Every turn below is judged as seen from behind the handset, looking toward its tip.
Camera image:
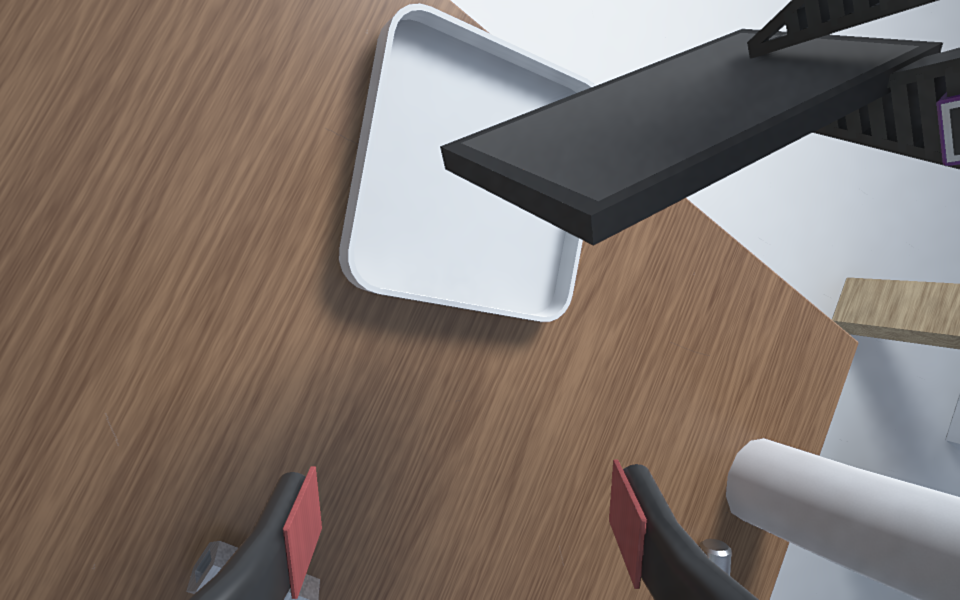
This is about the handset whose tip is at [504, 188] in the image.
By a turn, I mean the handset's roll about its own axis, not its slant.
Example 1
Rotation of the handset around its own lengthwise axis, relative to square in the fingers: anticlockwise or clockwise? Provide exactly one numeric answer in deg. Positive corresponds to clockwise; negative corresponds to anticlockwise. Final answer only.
-20
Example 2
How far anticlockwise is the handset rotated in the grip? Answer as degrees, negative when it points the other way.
20
